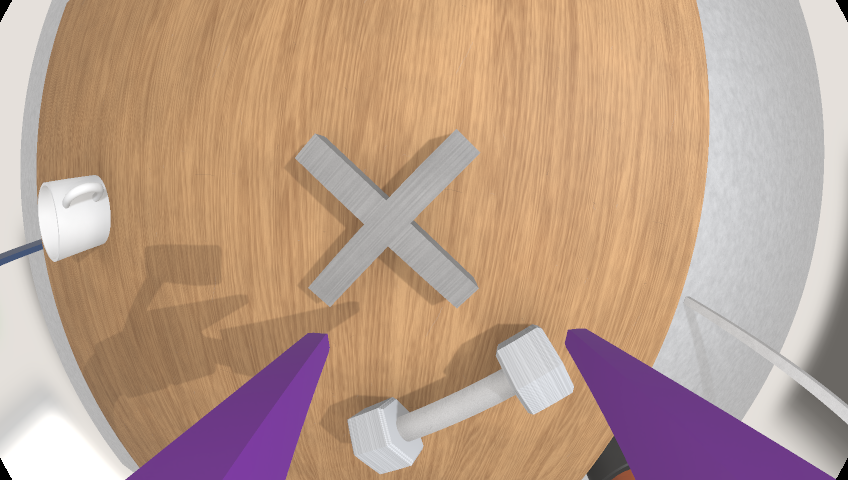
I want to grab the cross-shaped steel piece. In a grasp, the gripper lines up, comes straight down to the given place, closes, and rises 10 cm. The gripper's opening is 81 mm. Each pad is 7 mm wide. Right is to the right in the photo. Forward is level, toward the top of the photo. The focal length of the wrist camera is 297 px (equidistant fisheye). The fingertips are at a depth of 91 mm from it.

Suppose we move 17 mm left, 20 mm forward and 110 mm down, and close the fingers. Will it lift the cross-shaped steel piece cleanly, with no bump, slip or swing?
Yes
